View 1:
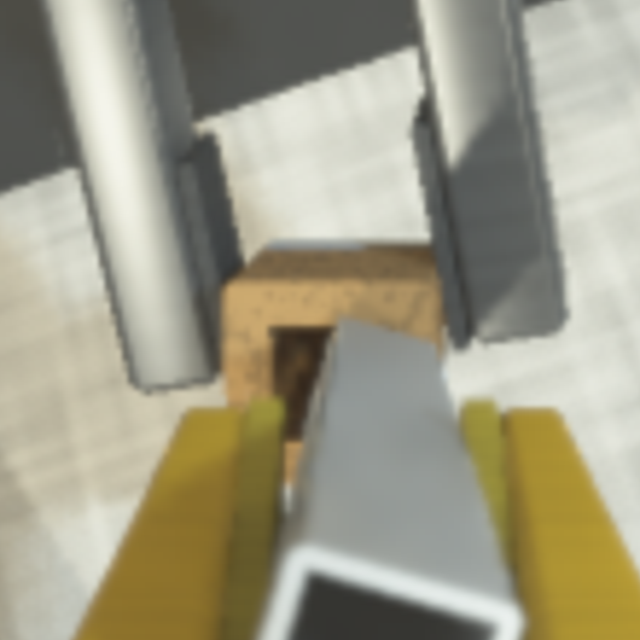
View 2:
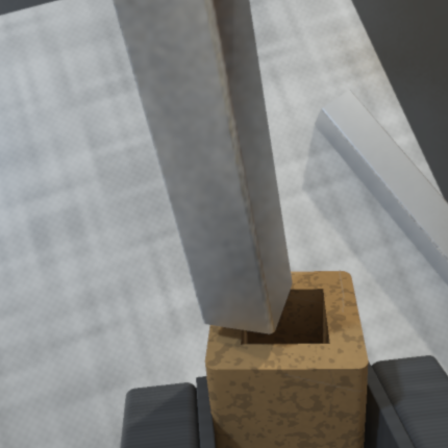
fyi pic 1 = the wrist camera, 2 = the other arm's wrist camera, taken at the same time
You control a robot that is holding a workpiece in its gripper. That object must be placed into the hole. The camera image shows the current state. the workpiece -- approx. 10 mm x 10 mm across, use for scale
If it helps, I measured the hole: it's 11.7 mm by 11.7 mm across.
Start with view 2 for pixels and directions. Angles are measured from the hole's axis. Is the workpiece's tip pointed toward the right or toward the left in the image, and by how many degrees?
Toward the right, 6°

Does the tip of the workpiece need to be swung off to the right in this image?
No.

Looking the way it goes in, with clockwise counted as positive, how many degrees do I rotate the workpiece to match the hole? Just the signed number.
-17

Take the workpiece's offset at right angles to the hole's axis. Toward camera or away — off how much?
1.4 mm toward the camera.

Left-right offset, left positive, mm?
4.8 mm

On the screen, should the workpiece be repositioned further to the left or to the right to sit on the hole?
It should be repositioned further to the right.

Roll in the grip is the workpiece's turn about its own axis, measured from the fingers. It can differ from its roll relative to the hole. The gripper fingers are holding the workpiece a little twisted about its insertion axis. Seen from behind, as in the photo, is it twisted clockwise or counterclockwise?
Clockwise

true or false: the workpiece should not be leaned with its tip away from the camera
true

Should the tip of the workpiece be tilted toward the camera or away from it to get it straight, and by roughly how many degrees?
Toward the camera, 6°
